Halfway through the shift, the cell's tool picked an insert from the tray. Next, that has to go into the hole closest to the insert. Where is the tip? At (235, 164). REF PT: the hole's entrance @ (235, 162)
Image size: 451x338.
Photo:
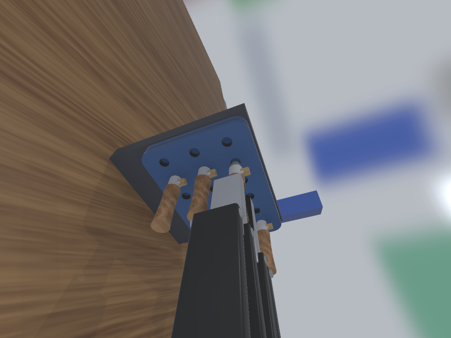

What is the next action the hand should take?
It's lined up and straight, so slide it straight in.
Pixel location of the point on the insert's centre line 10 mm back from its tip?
(235, 171)
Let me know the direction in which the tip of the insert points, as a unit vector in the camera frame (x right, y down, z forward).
[0.02, -0.58, 0.82]
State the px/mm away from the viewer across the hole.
1.0
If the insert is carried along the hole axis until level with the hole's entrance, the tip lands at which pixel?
(235, 162)
